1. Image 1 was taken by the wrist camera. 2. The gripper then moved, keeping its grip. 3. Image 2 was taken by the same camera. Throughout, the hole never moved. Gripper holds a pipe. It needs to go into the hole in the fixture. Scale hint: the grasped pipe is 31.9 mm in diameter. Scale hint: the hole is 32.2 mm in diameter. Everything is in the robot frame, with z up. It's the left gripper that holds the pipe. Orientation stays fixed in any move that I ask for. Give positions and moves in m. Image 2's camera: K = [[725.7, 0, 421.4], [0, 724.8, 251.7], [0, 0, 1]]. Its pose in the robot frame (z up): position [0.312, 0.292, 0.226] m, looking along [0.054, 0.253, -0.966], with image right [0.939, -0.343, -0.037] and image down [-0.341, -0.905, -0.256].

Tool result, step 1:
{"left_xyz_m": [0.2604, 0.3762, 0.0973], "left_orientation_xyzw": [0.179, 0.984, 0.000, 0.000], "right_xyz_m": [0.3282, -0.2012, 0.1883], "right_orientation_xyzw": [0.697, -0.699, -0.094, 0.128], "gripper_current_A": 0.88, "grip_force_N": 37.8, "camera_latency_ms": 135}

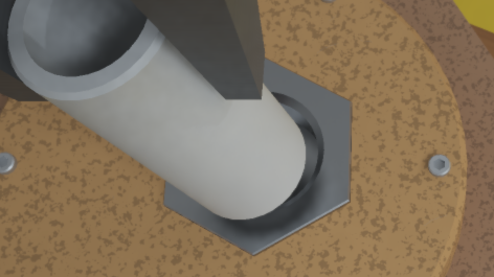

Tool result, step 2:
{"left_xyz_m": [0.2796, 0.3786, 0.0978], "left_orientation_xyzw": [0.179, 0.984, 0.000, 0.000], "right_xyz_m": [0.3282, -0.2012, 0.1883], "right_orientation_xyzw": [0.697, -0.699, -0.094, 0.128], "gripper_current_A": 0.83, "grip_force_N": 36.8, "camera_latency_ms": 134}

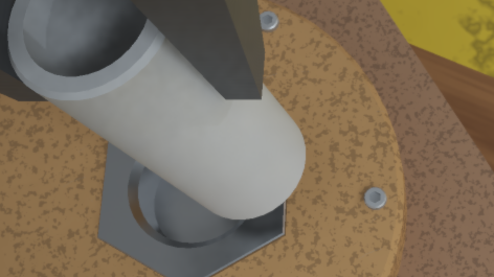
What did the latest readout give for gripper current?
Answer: 0.83 A
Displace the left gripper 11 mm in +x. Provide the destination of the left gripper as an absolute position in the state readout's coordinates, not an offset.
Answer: [0.2906, 0.3786, 0.0978]
